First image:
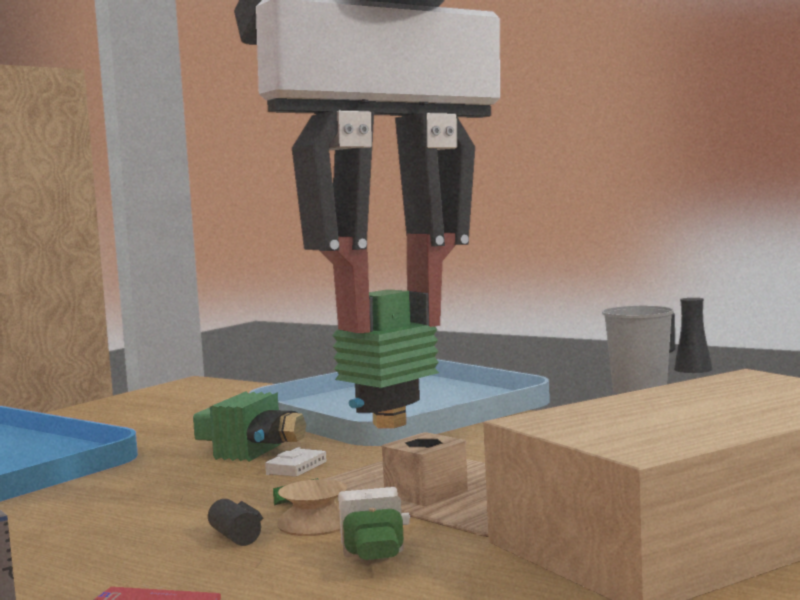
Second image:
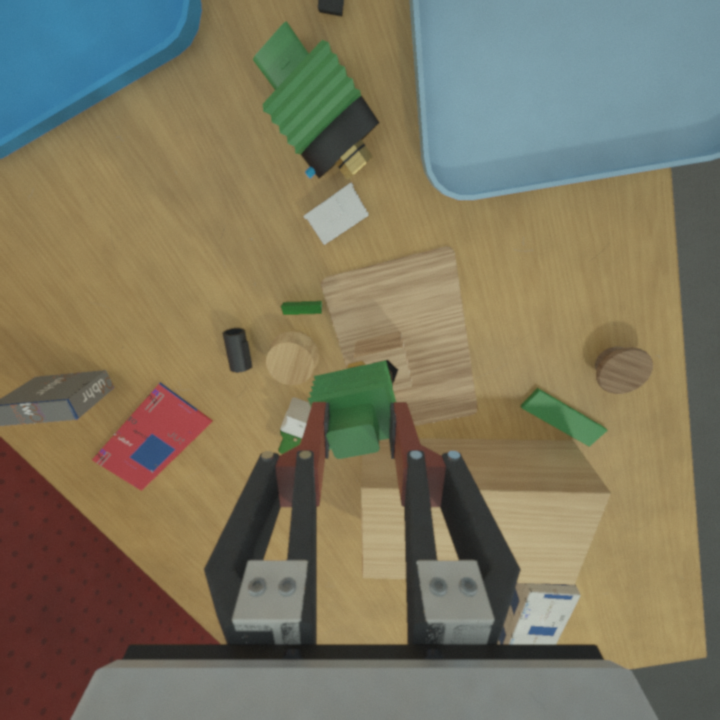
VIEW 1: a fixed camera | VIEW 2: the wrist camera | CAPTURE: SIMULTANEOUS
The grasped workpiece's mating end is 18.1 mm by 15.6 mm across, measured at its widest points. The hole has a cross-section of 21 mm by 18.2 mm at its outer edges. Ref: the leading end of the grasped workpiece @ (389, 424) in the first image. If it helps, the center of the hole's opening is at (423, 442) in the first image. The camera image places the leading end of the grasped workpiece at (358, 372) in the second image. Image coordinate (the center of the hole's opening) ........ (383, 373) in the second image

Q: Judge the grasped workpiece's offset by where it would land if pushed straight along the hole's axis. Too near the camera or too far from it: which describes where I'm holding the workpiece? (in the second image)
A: Too near the camera.
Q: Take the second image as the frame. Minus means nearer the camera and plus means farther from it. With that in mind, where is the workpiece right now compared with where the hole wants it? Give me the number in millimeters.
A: -6 mm
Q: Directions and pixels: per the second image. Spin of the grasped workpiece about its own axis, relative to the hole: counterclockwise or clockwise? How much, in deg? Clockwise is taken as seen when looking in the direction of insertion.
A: 0.0°
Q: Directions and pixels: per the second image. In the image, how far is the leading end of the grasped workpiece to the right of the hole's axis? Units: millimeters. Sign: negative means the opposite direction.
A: -16
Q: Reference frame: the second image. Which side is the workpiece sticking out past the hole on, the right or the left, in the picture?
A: left
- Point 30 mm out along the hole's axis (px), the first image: (420, 385)
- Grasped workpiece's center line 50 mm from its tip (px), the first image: (384, 328)
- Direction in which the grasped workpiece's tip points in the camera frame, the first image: [0.05, 0.99, 0.12]
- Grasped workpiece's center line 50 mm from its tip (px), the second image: (354, 419)
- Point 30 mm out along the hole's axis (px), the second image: (384, 397)
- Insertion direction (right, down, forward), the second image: [0.04, -0.46, 0.88]
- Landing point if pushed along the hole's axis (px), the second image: (359, 364)
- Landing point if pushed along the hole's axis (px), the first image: (390, 445)
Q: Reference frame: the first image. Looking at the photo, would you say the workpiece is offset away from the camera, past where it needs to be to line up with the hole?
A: No
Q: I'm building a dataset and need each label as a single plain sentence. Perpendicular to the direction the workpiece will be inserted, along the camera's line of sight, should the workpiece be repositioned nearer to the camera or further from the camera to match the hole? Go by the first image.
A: It should be repositioned further from the camera.
